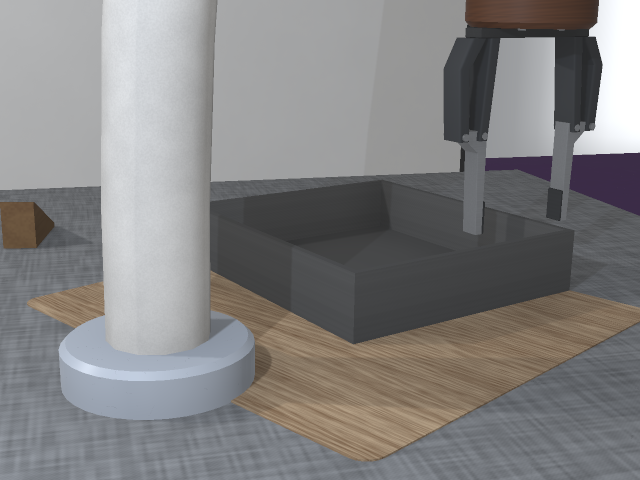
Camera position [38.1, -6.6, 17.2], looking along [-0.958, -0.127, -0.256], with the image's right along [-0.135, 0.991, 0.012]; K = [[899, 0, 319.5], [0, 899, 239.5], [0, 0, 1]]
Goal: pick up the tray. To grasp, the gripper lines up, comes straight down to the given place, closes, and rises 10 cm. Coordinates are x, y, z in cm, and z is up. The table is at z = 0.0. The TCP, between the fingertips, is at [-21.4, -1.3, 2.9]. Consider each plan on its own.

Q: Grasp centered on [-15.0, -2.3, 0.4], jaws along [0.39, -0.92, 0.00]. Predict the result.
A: A finger hits the tray on the way in.

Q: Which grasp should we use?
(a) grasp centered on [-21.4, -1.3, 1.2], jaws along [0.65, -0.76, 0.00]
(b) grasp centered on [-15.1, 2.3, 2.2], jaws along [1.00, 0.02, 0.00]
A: (a)

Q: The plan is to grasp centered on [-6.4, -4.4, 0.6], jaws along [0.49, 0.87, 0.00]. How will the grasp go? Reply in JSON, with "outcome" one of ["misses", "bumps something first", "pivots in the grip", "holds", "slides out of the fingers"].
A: {"outcome": "bumps something first"}

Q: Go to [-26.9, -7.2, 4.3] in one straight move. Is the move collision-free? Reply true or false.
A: true

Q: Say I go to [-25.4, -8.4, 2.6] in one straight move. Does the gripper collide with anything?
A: No
